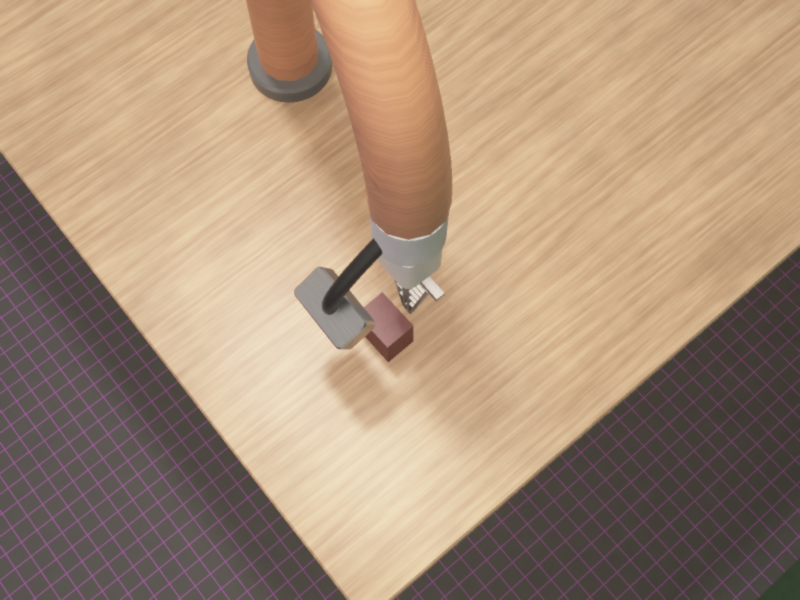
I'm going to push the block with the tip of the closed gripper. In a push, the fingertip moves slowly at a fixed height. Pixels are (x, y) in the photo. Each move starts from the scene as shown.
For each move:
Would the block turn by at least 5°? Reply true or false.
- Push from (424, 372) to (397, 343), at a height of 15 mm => false
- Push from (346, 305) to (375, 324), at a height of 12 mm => false
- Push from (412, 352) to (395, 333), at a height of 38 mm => false
